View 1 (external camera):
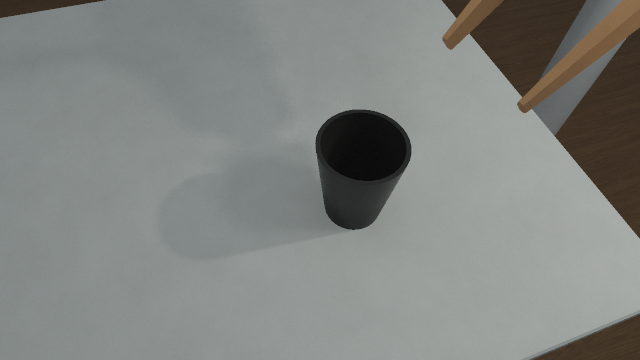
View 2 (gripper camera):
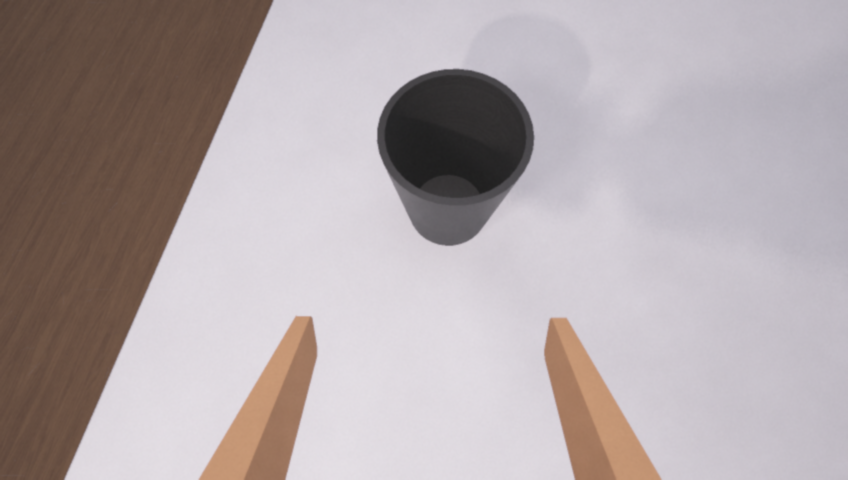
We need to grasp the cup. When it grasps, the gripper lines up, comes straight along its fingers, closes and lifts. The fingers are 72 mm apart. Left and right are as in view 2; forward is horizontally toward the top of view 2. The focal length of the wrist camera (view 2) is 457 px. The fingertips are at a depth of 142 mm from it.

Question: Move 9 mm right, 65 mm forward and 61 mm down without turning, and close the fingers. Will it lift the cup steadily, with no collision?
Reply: No.

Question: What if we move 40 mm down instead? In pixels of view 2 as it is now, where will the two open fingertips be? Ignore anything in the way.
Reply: (339, 346) and (522, 348)

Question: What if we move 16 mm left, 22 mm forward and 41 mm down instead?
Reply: (304, 292) and (479, 293)
